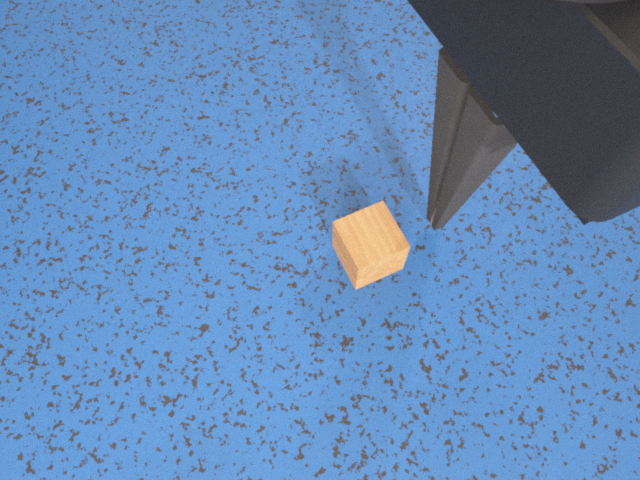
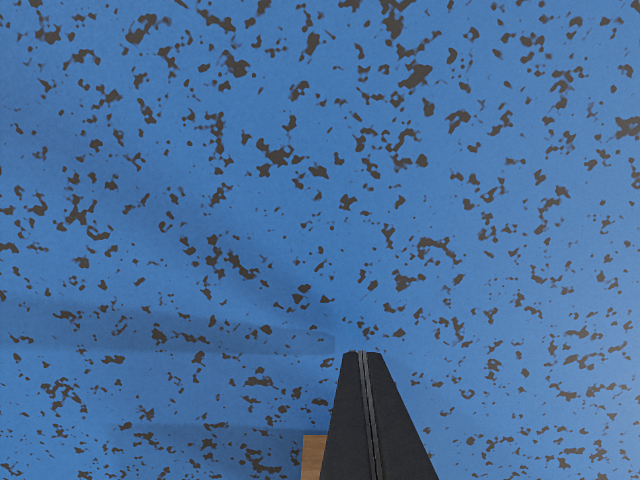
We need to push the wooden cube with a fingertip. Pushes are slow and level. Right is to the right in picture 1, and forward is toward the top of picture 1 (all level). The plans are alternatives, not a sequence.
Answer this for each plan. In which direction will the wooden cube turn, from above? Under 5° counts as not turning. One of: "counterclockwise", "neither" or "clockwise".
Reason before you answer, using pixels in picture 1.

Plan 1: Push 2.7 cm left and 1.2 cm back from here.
Center of mass: (368, 246)
Path: (434, 223) to (385, 244)
The line of the push goes through the center of mass.
That leaves almost no lever to turn it.
Answer: neither

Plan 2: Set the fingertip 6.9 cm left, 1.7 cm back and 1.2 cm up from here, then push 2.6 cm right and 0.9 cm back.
Center of mass: (368, 246)
Path: (306, 244) to (357, 260)
Looking along the push, its line passes 1.1 cm right of the center of mass.
Pushing on the right turns it counterclockwise.
Answer: counterclockwise

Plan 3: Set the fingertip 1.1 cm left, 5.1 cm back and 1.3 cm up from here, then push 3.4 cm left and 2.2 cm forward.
Center of mass: (368, 246)
Path: (427, 307) to (354, 265)
Looking along the push, its line passes 1.5 cm left of the center of mass.
Pushing on the left turns it clockwise.
Answer: clockwise

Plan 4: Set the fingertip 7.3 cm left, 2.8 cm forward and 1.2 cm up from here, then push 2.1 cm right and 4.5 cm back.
Center of mass: (368, 246)
Path: (299, 169) to (340, 244)
Looking along the push, its line passes 1.3 cm right of the center of mass.
Pushing on the right turns it counterclockwise.
Answer: counterclockwise

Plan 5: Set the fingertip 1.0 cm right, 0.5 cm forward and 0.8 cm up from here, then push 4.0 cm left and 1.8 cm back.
Center of mass: (368, 246)
Path: (456, 208) to (383, 240)
The line of the push goes through the center of mass.
That leaves almost no lever to turn it.
Answer: neither

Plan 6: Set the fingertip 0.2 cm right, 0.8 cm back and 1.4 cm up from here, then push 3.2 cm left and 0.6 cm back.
Center of mass: (368, 246)
Path: (446, 224) to (383, 236)
Looking along the push, its line passes 0.1 cm right of the center of mass.
That leaves almost no lever to turn it.
Answer: neither
